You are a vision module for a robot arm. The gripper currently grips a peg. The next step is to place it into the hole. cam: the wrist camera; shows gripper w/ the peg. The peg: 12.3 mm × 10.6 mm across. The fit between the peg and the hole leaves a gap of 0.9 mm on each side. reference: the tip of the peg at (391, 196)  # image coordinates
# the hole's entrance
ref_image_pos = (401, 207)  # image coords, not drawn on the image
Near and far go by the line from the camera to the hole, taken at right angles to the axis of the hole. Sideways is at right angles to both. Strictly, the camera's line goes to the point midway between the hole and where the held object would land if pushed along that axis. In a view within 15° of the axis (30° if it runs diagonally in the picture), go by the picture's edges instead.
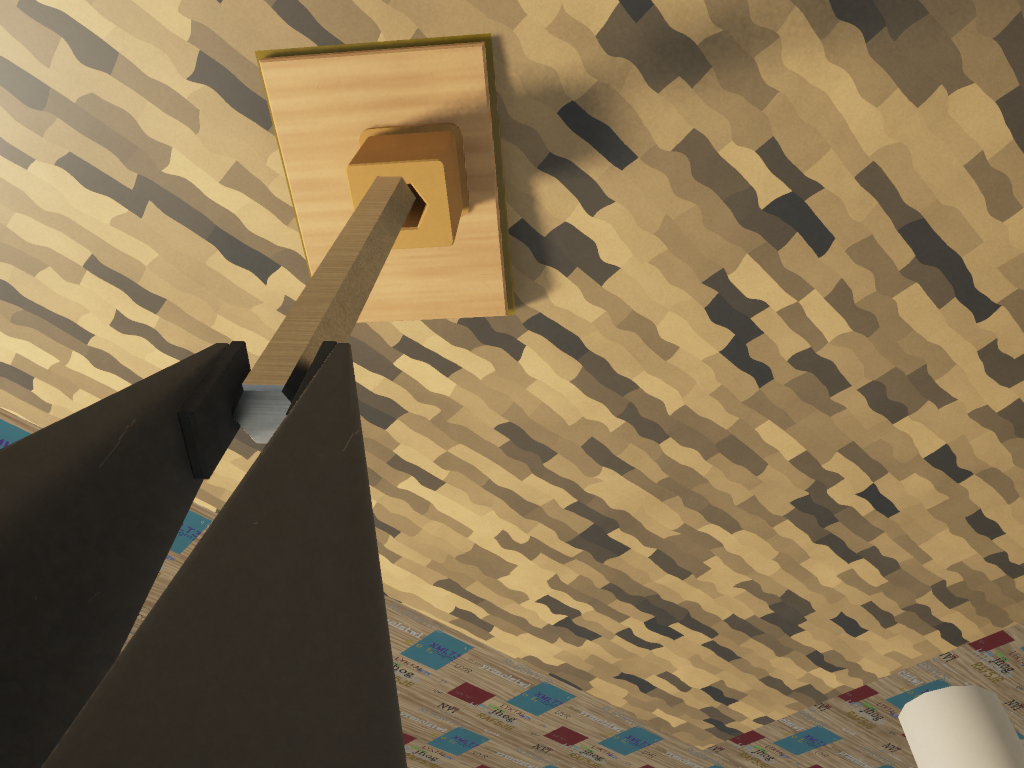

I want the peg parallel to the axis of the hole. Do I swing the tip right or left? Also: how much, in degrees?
Left, 1 deg
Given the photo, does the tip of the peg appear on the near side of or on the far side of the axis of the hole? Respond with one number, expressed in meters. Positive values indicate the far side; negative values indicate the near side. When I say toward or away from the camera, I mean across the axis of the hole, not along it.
-0.008
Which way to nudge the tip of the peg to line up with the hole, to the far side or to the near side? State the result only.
Far side
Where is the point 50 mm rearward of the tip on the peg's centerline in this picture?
(342, 284)
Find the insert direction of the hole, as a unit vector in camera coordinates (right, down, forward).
[0.03, -0.55, 0.83]
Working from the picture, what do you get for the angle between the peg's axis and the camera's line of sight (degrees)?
23 deg
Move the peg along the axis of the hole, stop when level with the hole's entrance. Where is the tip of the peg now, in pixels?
(402, 175)
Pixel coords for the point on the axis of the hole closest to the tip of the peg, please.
(390, 230)
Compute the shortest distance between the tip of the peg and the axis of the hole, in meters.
0.009 m
